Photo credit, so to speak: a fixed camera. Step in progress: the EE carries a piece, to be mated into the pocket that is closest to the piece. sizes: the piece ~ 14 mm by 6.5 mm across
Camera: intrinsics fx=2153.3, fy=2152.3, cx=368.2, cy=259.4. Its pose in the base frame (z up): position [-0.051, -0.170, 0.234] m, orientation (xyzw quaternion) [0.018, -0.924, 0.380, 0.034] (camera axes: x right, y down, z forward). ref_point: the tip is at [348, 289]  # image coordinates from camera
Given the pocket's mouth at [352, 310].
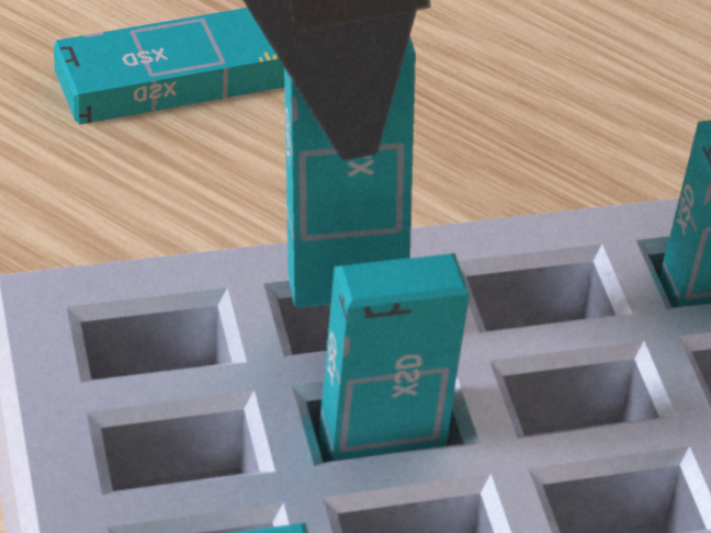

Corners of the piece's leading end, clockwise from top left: [293, 281], [395, 272], [402, 298], [299, 307]
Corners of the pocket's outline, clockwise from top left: [277, 290], [410, 274], [429, 330], [293, 347]
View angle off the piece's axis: 51 degrees
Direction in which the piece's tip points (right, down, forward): [-0.01, 0.79, 0.61]
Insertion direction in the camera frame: [-0.08, 0.70, 0.71]
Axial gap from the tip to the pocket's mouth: 5.4 mm
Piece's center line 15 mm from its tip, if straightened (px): [356, 201]
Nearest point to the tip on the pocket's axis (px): [355, 280]
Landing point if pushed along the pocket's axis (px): [345, 319]
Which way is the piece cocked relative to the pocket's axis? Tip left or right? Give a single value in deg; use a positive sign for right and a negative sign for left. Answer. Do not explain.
+4
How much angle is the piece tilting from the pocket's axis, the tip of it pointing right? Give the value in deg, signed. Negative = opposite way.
+4
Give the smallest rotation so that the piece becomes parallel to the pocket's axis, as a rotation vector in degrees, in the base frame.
[-8, -4, 0]
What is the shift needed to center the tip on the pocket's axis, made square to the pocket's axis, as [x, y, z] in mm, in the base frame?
[-0.9, -1.6, 0.0]
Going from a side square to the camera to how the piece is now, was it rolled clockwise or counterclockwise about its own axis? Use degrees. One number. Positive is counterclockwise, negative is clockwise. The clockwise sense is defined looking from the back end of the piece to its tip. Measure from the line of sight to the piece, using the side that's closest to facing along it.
+9
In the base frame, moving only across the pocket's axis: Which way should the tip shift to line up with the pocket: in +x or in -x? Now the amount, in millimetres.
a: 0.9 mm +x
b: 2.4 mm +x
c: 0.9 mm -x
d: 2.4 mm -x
c
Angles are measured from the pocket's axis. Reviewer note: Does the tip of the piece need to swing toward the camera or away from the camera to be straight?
The tip needs to swing 7° away from the camera.
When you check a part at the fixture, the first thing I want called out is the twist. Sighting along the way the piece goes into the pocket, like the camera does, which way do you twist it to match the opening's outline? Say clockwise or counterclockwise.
counterclockwise
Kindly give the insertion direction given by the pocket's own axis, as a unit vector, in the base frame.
[0.00, 0.00, -1.00]
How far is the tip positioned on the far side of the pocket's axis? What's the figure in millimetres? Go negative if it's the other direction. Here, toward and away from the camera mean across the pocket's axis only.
-1.7
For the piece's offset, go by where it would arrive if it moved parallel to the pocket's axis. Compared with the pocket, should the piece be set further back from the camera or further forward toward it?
Further back
